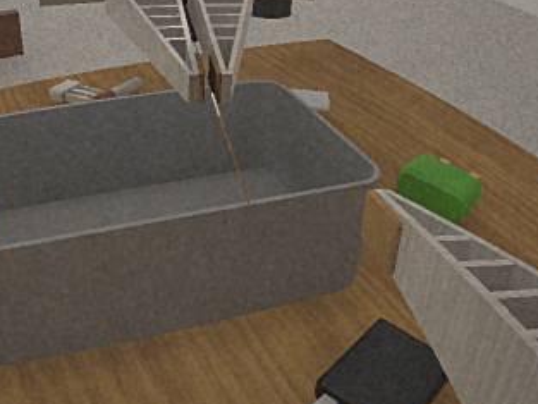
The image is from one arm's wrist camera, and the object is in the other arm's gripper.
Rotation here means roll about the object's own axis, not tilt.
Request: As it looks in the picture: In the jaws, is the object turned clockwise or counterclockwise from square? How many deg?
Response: counterclockwise, 18°
